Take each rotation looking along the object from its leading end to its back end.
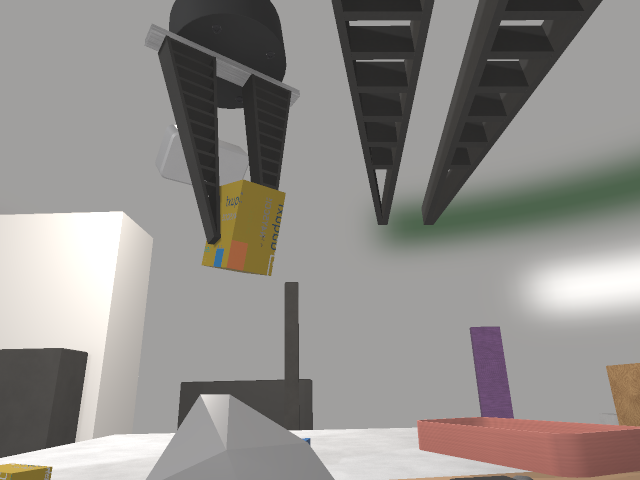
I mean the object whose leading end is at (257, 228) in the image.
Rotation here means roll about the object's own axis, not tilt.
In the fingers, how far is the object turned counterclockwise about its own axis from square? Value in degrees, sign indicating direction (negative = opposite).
-2
